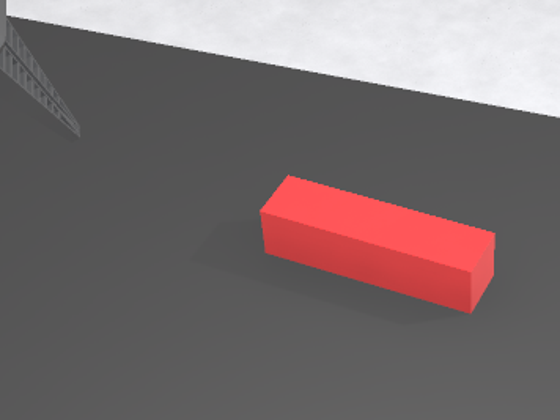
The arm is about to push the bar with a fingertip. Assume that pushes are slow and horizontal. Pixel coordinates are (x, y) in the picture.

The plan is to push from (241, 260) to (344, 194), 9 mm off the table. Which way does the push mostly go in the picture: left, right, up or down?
right

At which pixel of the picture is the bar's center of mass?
(377, 243)

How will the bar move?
It slides, and turns clockwise by about 40° (seen from above).
